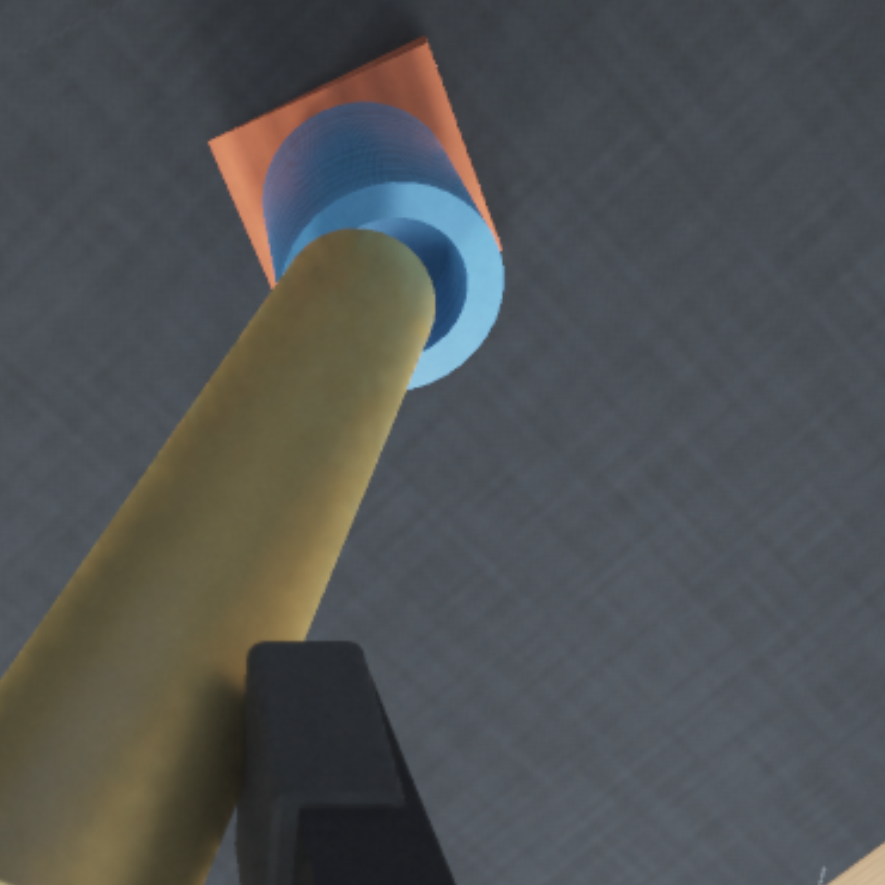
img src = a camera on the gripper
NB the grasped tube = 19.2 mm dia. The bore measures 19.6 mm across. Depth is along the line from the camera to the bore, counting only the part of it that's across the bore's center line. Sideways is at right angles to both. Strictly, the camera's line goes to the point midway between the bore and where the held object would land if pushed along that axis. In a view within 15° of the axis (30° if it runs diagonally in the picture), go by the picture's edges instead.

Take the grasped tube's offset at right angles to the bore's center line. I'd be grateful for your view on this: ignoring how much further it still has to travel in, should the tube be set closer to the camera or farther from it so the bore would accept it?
farther
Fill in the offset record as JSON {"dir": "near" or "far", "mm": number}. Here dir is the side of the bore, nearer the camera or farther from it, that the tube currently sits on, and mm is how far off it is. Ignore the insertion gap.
{"dir": "near", "mm": 4.2}
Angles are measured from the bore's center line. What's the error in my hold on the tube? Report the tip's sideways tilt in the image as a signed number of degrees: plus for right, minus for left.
14.8°
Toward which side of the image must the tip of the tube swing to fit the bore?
Left
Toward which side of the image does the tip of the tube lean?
Right
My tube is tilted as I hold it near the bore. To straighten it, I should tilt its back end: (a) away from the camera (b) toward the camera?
a
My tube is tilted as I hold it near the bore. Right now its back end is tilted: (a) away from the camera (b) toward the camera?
b
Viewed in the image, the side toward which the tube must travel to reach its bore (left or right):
Right
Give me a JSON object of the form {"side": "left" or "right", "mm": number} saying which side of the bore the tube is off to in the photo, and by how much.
{"side": "left", "mm": 4.6}
